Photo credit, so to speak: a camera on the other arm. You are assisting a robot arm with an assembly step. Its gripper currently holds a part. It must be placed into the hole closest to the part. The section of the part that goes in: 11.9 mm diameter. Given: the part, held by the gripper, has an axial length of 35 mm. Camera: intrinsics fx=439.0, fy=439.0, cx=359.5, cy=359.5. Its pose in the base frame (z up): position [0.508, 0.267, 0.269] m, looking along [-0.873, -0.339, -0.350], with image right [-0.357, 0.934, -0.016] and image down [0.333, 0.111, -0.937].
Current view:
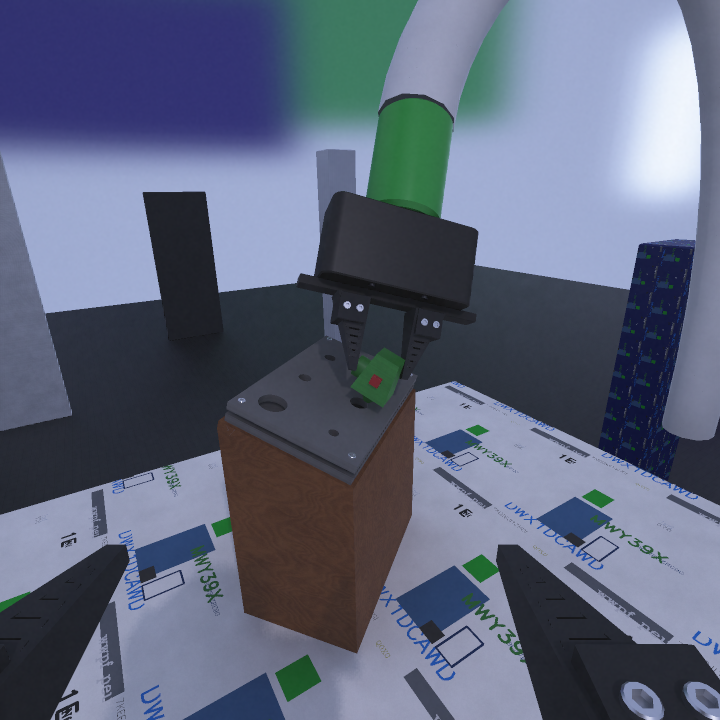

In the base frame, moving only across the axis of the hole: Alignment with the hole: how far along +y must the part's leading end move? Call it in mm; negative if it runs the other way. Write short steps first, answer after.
Move right ≈ -4.1 mm, along [-0.20, 0.93, -0.30]
Move farther from the camera ≈ -1.2 mm, along [-0.98, -0.19, 0.06]
y: -4.1 × 0.93 + -1.2 × -0.19 = -3.6 mm
Answer: -3.6
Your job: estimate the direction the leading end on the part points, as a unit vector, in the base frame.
[0.09, -0.45, -0.89]
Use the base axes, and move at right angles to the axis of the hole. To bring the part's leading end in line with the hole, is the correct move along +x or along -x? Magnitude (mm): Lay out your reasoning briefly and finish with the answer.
Move right ≈ -4.1 mm, along [-0.20, 0.93, -0.30]
Move farther from the camera ≈ -1.2 mm, along [-0.98, -0.19, 0.06]
x: -4.1 × -0.2 + -1.2 × -0.98 = 2.0 mm
Answer: 2.0 mm +x
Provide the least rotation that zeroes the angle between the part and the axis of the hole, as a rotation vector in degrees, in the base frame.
[9, 5, -2]
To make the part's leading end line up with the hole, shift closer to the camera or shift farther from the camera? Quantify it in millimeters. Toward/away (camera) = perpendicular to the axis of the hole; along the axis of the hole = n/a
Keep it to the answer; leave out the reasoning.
1.2 mm closer
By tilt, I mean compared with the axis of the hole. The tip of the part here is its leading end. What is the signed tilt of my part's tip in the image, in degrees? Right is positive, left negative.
-10°
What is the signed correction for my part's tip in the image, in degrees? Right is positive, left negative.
10°
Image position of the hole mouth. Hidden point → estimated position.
(359, 403)
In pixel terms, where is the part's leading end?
(366, 400)
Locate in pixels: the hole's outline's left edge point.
(350, 399)
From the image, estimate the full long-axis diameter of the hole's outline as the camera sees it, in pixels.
19
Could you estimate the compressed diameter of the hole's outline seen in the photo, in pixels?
10
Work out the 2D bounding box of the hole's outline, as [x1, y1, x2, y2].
[350, 397, 368, 408]
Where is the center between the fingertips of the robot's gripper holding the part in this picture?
(378, 374)
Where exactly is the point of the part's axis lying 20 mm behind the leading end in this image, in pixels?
(380, 375)
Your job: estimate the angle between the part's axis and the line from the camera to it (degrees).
63
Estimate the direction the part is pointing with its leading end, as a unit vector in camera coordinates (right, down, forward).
[-0.44, 0.81, 0.39]
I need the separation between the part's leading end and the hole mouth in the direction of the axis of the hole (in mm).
2.9
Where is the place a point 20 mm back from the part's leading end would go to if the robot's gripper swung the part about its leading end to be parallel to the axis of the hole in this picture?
(375, 374)
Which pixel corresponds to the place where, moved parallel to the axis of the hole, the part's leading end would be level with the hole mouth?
(365, 404)
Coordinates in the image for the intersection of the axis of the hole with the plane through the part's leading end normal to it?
(360, 399)
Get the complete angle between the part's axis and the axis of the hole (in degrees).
10
